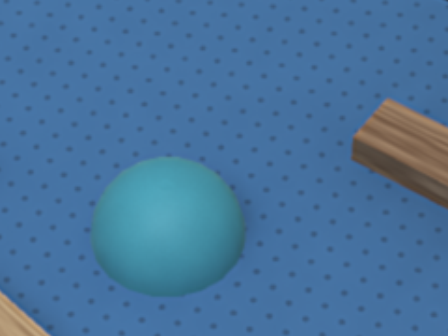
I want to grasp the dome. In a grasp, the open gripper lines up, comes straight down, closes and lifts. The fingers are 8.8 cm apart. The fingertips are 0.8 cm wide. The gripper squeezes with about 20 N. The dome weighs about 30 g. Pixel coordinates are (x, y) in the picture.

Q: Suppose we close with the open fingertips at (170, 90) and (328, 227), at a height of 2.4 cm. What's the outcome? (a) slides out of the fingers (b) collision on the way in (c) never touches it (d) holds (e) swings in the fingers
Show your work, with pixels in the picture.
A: Way in: clear.
Between the pads: nothing. They close 1.3 cm to the side of it.
Answer: c
